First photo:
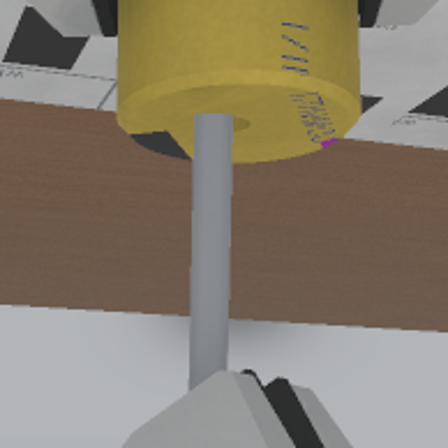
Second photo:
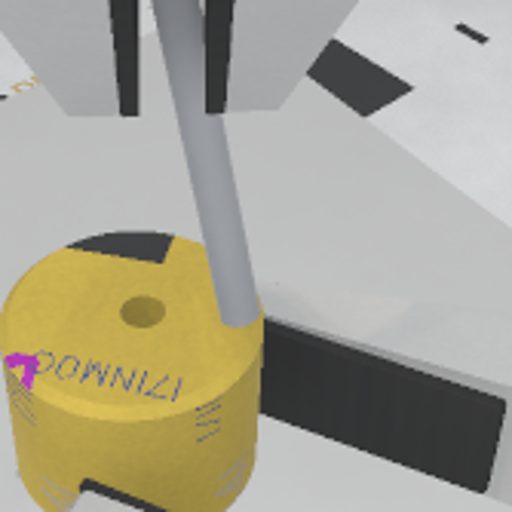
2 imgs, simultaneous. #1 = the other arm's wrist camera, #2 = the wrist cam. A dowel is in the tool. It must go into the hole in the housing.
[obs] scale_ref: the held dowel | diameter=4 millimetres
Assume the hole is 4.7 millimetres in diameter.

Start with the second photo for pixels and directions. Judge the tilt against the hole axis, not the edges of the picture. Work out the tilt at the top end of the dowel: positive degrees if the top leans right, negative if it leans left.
-11°
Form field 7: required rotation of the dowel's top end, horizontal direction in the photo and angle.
Right, 11°
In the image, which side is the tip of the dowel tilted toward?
Right
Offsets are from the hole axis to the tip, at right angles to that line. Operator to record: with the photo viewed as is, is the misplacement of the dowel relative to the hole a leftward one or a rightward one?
Rightward
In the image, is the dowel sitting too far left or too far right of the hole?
Right
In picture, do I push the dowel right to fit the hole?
No
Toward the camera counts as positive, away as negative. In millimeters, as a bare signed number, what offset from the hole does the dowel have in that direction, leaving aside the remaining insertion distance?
3.5
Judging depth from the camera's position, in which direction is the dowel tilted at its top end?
Away from the camera's position
